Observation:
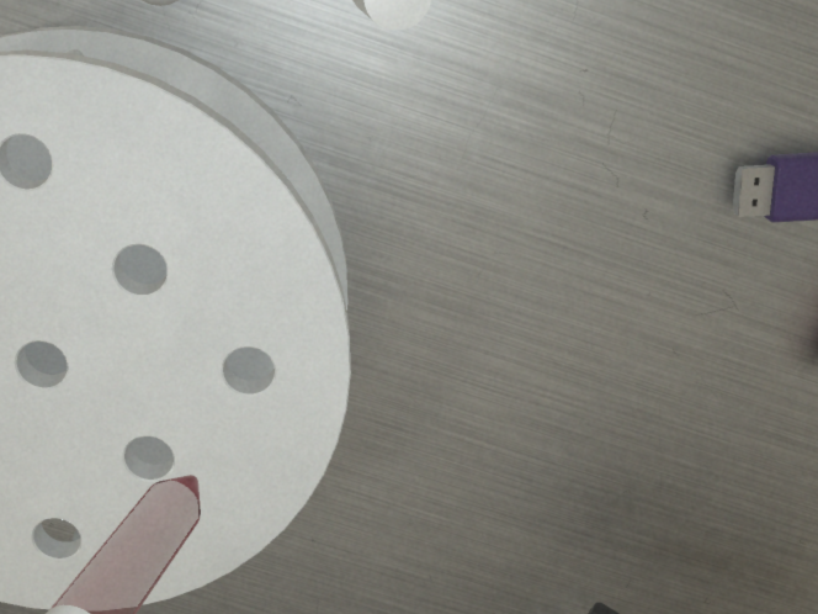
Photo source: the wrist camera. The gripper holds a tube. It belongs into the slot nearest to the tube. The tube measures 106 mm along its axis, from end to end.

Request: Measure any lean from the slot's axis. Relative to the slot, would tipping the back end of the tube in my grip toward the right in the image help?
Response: Yes

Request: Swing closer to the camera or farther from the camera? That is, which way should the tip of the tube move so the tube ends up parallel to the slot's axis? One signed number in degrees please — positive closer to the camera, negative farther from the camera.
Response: 1

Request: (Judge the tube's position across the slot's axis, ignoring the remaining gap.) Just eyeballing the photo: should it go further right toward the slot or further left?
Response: It should go further right.

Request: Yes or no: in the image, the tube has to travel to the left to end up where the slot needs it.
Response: No

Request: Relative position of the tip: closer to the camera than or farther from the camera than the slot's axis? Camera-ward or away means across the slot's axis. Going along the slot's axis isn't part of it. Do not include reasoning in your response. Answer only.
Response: Farther

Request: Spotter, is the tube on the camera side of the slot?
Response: No
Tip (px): (191, 481)
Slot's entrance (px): (248, 371)
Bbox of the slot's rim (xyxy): [223, 348, 274, 394]
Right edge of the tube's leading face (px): (198, 483)
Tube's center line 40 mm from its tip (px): (108, 592)
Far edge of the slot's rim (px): (243, 394)
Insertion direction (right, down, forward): [0.05, -0.36, 0.93]
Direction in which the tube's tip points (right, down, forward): [0.28, -0.29, 0.91]
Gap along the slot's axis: 48.9 mm
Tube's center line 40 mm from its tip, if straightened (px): (161, 610)
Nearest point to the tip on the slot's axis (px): (230, 476)
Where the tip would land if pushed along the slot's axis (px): (217, 375)
